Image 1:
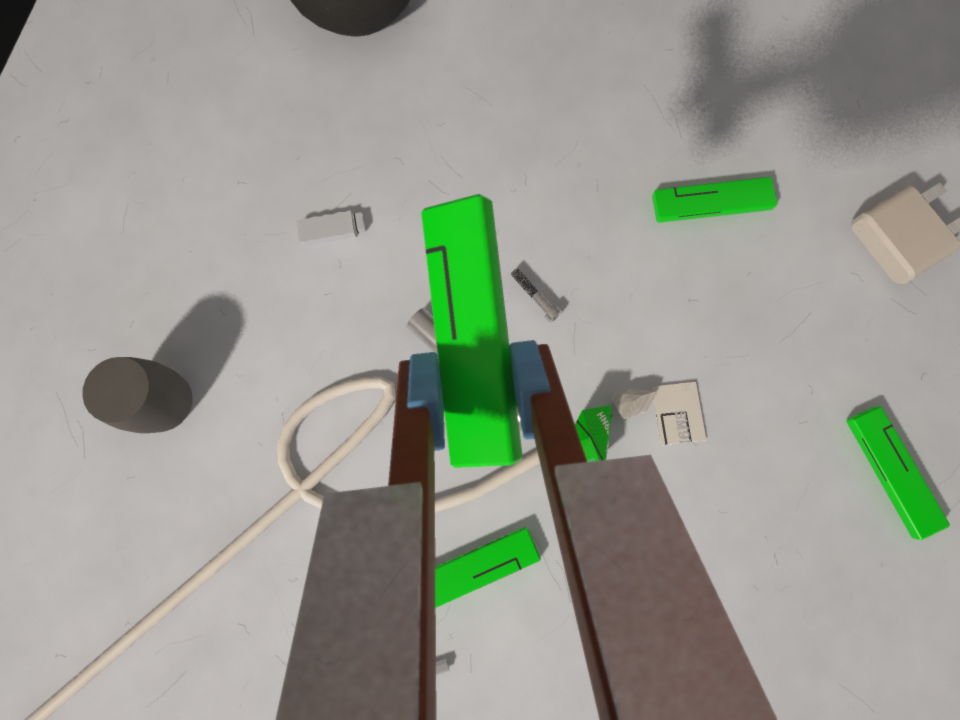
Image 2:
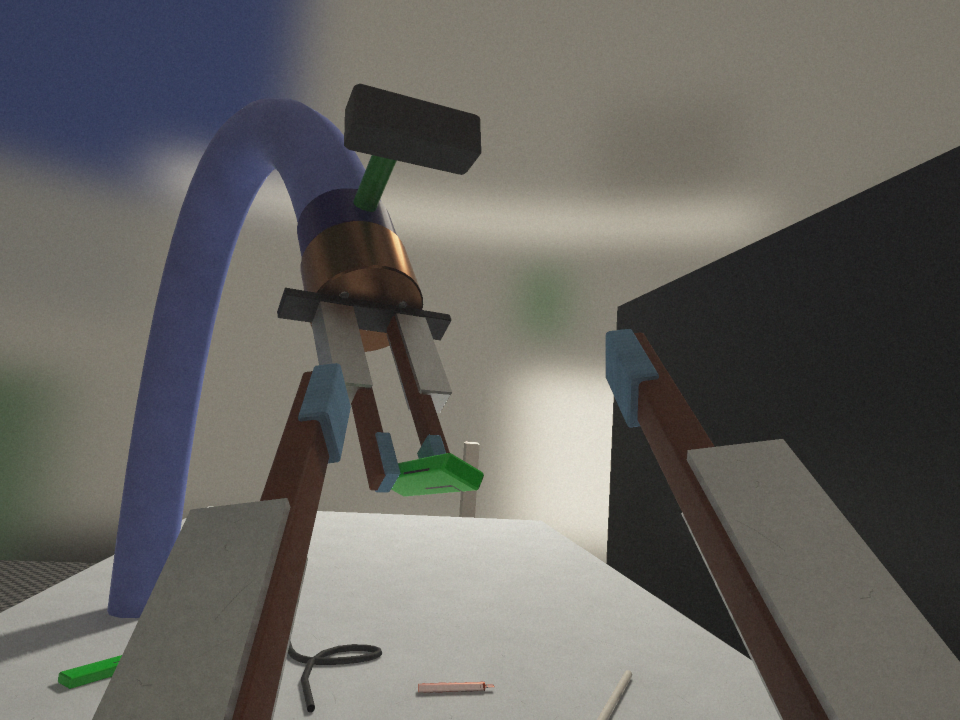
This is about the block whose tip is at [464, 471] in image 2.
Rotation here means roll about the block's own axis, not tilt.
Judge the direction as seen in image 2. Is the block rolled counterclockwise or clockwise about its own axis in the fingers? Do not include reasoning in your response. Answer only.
clockwise

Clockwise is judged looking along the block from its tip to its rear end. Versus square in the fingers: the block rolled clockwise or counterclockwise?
clockwise

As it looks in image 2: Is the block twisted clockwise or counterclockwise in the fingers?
clockwise

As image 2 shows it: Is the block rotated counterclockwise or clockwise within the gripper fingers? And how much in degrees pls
clockwise, 26°
